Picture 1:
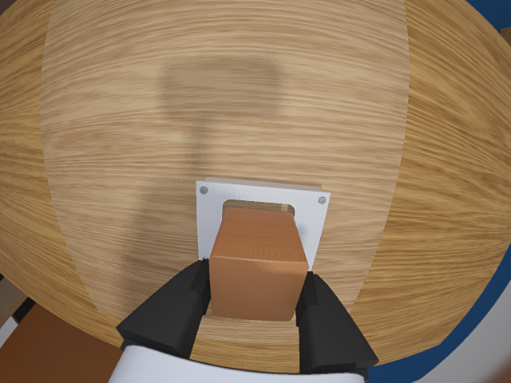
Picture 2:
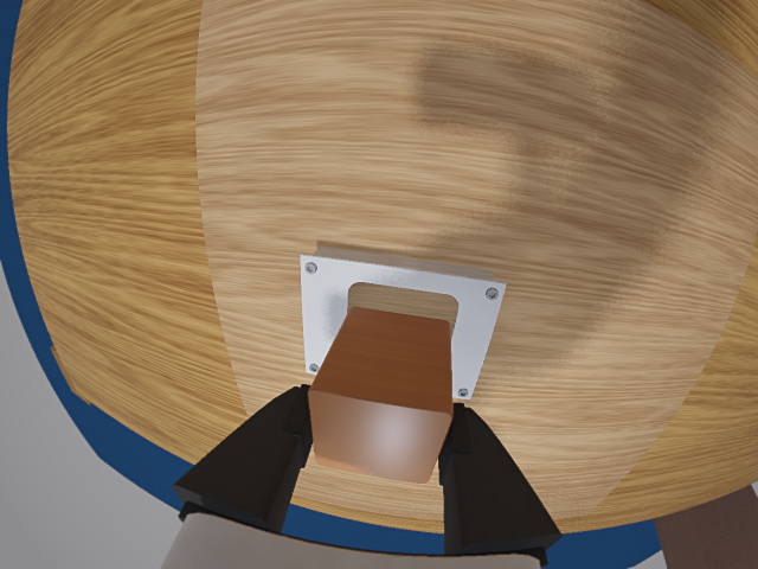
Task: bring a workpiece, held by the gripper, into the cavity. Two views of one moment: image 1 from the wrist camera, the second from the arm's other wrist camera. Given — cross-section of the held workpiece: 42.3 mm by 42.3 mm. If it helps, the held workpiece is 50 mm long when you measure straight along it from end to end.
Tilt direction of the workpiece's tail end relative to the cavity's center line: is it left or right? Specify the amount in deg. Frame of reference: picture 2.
0°

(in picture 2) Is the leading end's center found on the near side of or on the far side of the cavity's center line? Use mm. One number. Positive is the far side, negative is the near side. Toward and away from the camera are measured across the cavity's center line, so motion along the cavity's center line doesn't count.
2.8

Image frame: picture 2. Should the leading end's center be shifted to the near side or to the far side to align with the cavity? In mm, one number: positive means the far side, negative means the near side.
-2.8

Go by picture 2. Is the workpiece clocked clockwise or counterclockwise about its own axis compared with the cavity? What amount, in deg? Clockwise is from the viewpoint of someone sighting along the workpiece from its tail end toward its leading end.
0°

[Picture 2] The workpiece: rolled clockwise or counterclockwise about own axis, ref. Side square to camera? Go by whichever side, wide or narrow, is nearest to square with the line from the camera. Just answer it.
counterclockwise
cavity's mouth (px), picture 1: (256, 233)
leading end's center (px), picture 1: (256, 238)
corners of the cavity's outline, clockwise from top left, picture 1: (222, 198), (296, 204), (285, 262), (221, 257)
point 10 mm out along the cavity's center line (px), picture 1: (256, 241)
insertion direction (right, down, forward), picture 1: [0.02, -0.34, 0.94]
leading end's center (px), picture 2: (394, 353)
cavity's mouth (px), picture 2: (398, 335)
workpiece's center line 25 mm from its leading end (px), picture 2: (386, 393)
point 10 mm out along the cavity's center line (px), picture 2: (395, 348)
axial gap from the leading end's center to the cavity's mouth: 10.5 mm
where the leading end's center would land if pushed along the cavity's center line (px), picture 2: (397, 340)
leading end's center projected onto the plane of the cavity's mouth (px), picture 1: (256, 230)

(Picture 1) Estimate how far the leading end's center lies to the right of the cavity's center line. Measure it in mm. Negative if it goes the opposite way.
0.2

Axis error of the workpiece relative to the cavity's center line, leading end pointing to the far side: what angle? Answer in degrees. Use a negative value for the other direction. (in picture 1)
0
